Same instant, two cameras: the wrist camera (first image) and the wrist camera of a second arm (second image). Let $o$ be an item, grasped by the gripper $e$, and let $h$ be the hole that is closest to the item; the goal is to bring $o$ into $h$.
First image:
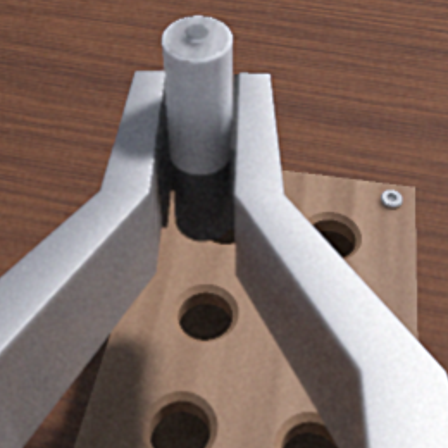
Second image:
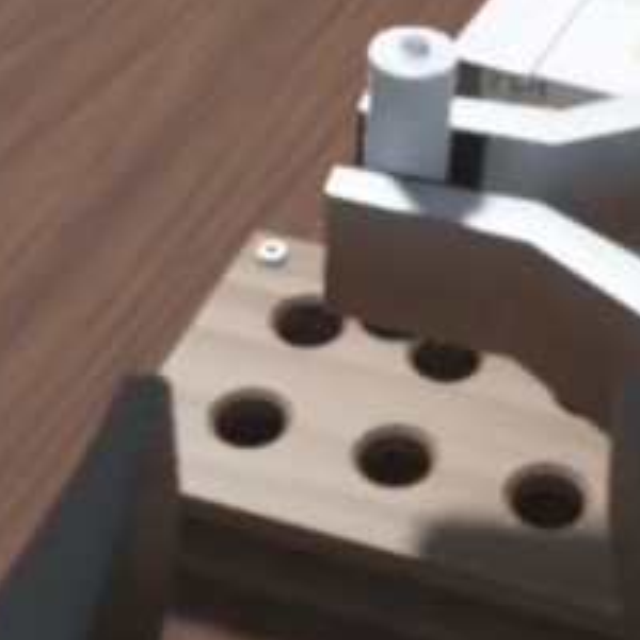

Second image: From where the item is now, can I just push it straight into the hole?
Not yet. Swing the item's tail end 3.4° to the left, pivoting on its leading end. Then push it straight in.
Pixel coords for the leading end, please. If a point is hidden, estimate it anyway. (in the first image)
(203, 219)
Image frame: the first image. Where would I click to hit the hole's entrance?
(205, 312)
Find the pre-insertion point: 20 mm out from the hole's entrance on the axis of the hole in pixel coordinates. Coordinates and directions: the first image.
(204, 247)
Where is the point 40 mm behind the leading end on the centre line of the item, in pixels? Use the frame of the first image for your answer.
(197, 56)
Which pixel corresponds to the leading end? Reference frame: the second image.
(394, 318)
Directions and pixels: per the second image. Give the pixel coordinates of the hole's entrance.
(395, 455)
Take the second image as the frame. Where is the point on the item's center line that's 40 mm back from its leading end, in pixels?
(412, 78)
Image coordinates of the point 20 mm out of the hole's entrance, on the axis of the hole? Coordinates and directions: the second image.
(394, 359)
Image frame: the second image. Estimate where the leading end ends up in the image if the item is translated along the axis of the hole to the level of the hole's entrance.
(395, 456)
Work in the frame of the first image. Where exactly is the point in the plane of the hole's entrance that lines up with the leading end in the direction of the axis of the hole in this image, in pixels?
(204, 312)
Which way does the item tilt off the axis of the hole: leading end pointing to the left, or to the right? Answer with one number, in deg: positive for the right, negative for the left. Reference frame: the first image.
+0.9
